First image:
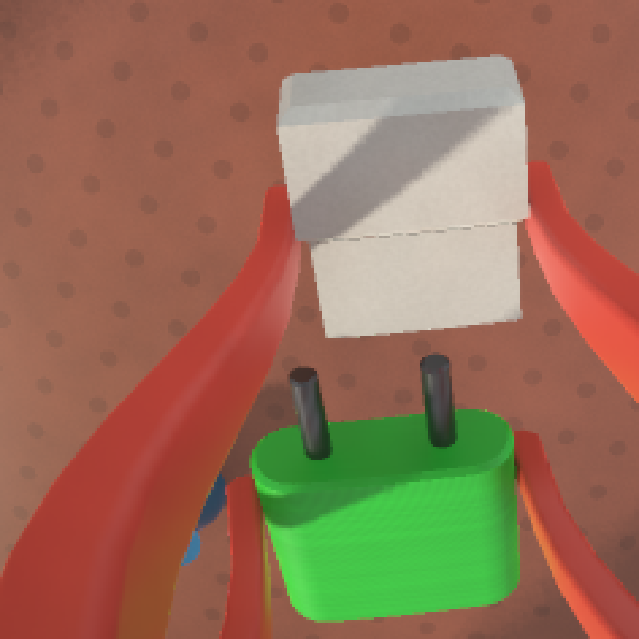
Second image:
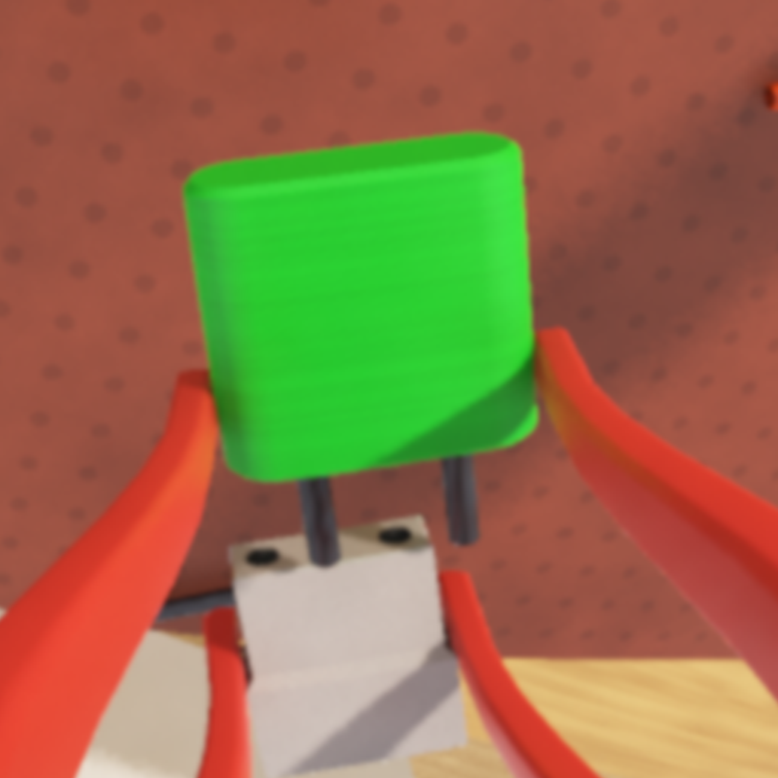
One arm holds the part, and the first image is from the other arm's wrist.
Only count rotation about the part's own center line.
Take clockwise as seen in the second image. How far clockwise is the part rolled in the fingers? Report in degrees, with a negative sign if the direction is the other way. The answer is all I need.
-5
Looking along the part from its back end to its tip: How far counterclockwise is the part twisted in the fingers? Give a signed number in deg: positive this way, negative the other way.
5
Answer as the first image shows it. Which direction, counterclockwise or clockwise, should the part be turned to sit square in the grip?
counterclockwise
